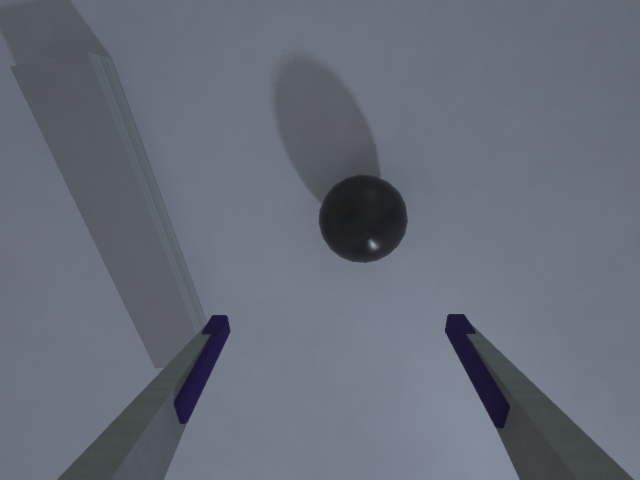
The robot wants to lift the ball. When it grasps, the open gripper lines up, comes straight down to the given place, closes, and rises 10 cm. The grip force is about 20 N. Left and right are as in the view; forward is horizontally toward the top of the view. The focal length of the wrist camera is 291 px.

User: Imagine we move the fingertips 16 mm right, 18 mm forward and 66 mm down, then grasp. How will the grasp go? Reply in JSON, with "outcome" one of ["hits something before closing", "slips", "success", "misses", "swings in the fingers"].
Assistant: {"outcome": "success"}

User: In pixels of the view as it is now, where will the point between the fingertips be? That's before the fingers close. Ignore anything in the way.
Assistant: (363, 221)

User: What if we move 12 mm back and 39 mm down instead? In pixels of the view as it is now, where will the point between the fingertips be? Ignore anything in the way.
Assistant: (334, 292)

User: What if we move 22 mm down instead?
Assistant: (335, 292)

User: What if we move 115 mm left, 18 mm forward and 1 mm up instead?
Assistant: (28, 276)

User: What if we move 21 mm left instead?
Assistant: (281, 321)
